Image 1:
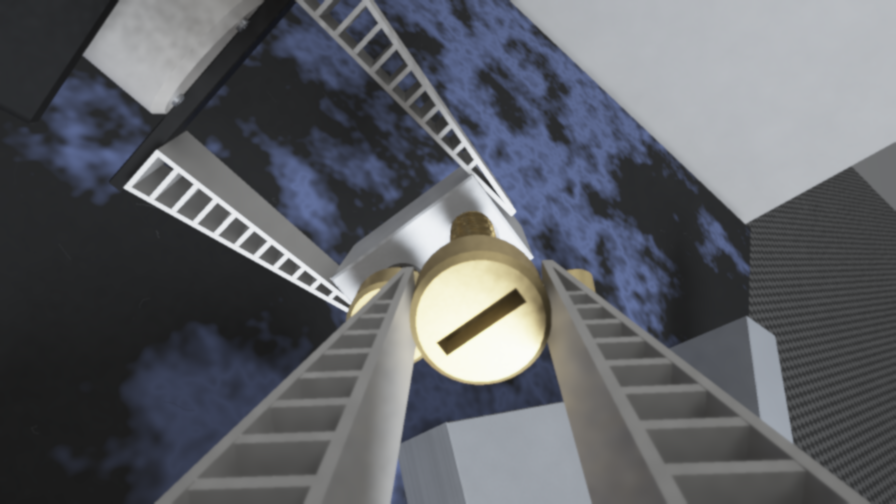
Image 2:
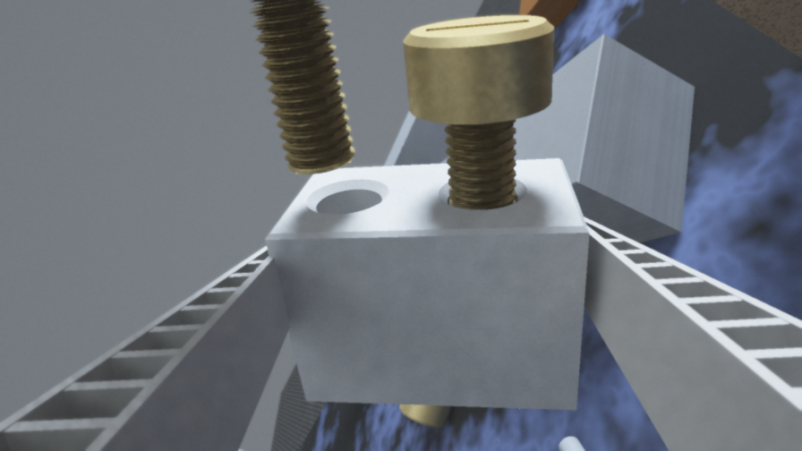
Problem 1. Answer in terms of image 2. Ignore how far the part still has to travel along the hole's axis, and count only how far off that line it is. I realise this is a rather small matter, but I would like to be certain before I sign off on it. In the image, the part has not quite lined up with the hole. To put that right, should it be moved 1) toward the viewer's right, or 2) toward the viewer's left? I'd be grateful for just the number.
1
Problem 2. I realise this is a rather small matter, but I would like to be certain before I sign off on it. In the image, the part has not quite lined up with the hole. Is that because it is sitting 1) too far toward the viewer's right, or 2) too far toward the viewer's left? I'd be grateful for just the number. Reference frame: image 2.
2
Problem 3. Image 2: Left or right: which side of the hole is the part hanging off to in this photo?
left
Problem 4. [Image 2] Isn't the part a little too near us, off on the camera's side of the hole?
Yes
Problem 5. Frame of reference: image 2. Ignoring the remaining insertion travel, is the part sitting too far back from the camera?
No.
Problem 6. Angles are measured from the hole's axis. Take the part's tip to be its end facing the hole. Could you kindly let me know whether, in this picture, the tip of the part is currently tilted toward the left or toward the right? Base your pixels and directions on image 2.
The tip is tilted toward the right.
